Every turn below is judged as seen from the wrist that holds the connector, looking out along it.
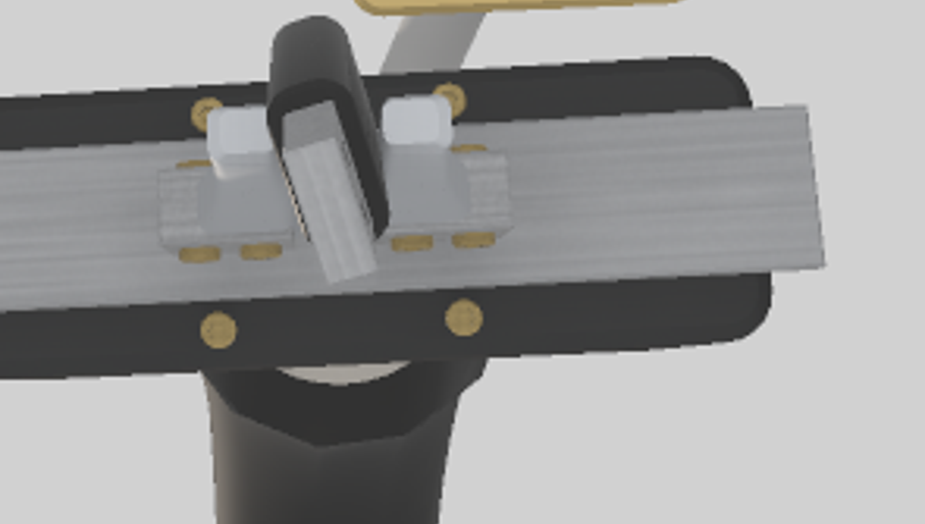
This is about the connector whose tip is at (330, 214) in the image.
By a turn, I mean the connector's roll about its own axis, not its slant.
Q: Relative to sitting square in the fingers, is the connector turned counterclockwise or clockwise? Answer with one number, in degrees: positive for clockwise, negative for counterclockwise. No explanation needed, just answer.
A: 14
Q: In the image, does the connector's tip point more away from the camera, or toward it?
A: Toward
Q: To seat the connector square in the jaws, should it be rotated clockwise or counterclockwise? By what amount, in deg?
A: Counterclockwise, 14 degrees
